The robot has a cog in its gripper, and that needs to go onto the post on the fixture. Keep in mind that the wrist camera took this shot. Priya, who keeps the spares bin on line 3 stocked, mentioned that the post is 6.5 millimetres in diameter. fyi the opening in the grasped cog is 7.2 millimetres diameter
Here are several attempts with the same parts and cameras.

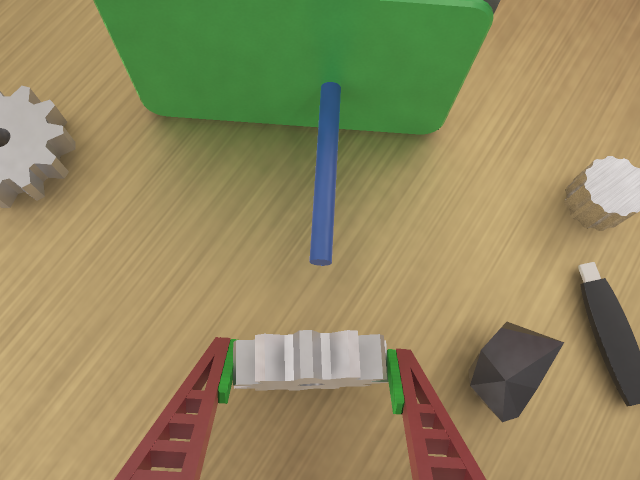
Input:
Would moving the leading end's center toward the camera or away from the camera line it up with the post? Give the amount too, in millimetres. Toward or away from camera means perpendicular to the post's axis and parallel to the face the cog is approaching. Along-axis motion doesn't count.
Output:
Away, 1.6 mm
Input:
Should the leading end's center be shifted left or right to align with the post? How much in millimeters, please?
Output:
Right, 1.6 mm

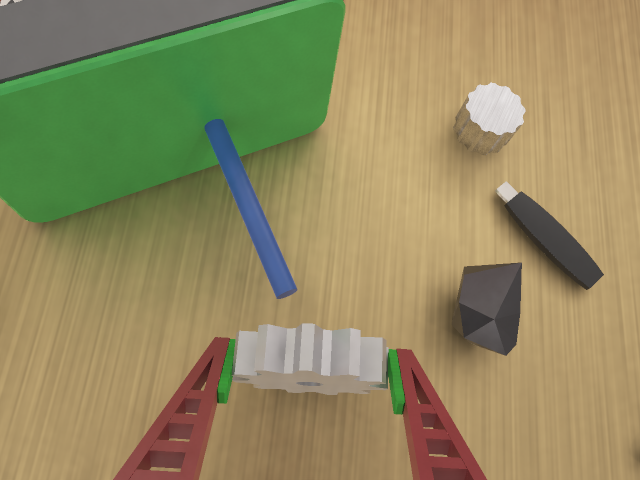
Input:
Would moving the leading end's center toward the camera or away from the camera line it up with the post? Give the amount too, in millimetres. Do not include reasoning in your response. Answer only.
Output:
Away, 1.9 mm
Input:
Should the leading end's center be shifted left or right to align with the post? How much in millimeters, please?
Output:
Left, 1.0 mm

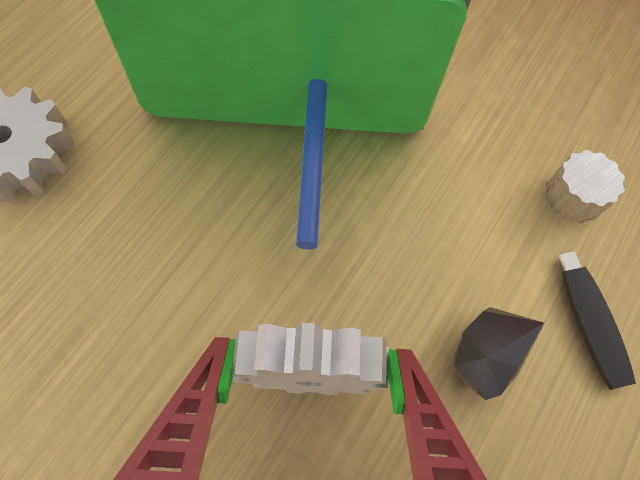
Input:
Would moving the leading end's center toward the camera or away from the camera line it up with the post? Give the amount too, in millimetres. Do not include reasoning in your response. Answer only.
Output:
Away, 3.5 mm
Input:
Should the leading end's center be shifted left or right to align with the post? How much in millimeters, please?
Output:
Left, 3.3 mm

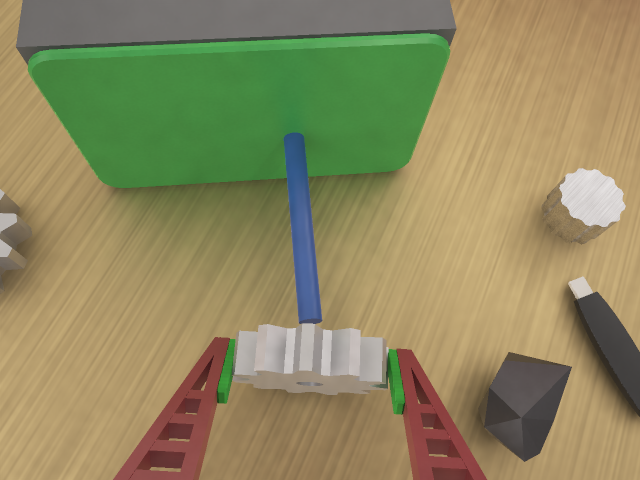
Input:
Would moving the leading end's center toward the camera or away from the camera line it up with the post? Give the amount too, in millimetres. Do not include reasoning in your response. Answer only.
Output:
Toward, 1.7 mm
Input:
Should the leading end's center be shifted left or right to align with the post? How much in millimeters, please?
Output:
Right, 0.1 mm

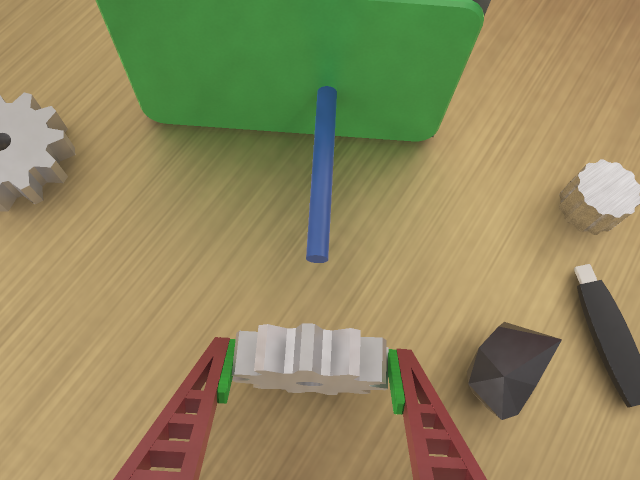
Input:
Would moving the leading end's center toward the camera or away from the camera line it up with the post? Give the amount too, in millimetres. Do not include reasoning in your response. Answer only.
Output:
0.0 mm
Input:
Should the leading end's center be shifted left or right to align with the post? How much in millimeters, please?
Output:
0.0 mm

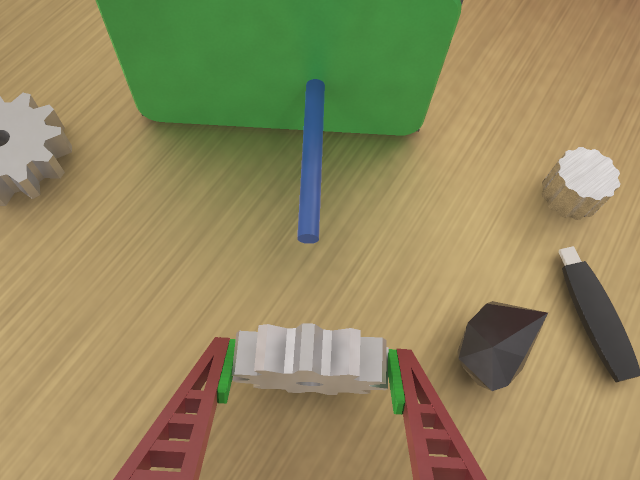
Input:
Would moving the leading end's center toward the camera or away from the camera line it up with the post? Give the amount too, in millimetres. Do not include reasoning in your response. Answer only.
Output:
Away, 0.2 mm
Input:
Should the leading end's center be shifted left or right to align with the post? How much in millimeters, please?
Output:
Left, 2.4 mm

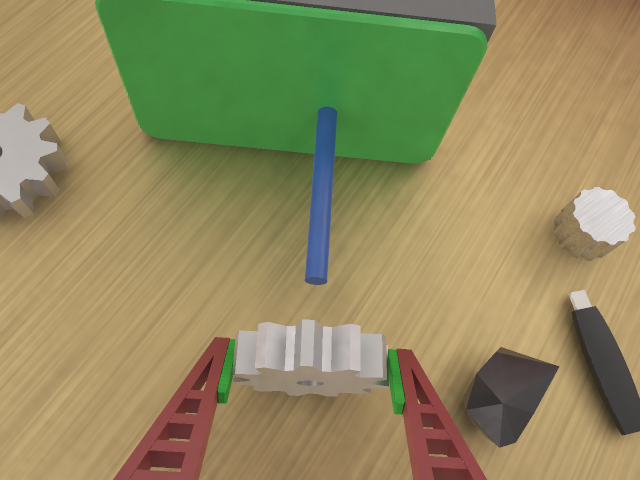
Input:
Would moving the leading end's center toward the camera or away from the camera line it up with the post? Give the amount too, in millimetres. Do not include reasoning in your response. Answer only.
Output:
0.0 mm
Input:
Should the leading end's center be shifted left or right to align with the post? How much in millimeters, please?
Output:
0.0 mm
